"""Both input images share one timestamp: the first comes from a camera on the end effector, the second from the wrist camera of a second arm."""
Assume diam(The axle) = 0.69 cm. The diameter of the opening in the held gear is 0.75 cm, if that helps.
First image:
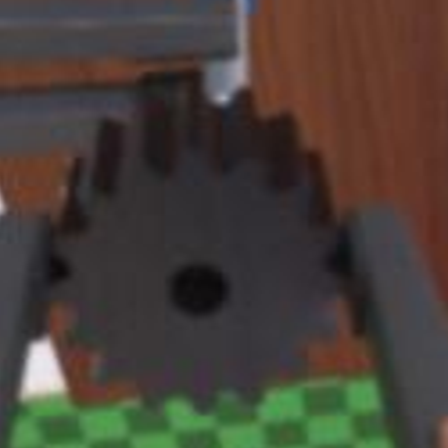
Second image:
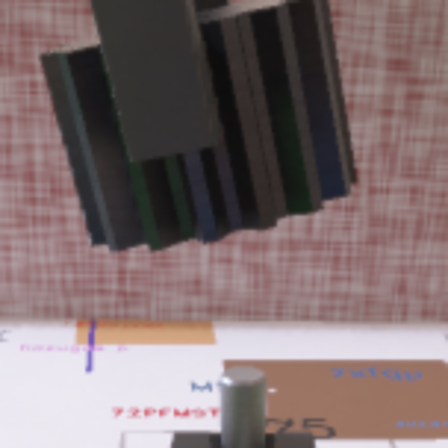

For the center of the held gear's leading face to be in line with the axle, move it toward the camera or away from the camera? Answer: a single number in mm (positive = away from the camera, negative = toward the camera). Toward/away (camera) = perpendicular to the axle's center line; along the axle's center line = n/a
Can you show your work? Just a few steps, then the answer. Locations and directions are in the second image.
The second image: leading end at [222, 208], axle at [243, 374]
The first image: leading end at [197, 205], axle at [225, 116]
Let g be the gap along the axis, d the offset away from the second image's camera, and s the offset to the right in the second image
s ≈ -2.8 mm
In the second image it looks 22.1 mm out along the axis: 0.92 g + 0.39 d = 22.1
In the first image it looks -3.8 mm across the axis (right is positive): 1.0 d + 0.08 s = -3.8
Solving: g = 25.5 mm, d = -3.6 mm
=> 3.6
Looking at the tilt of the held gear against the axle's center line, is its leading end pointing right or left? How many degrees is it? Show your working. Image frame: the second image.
Leading end at [222, 208]
10 mm back along its center line: [205, 133]
If it were straight, that would be at [221, 132]
The difference has a component of 15.8 px left
At about 7.69 px/mm, that's 15.8 / 7.69 = 2.1 mm
Its back end leans asin(2.1 / 10) = 12° that way, so its leading end points right
=> right, 12°
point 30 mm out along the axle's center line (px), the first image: [225, 240]
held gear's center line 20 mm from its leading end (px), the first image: [198, 275]
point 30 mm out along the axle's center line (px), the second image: [243, 168]
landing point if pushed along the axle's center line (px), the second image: [223, 383]
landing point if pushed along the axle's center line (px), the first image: [200, 102]
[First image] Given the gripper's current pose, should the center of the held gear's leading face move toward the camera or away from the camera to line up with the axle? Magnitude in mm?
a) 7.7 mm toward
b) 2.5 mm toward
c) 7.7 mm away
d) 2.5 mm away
d
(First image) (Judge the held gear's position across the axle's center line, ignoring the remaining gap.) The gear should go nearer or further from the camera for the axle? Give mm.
Further, 2.5 mm.
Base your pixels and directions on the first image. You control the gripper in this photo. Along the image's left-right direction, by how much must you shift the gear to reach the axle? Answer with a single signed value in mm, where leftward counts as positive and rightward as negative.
-3.8 mm
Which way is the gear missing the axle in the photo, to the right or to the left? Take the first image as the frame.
It's missing it to the left.
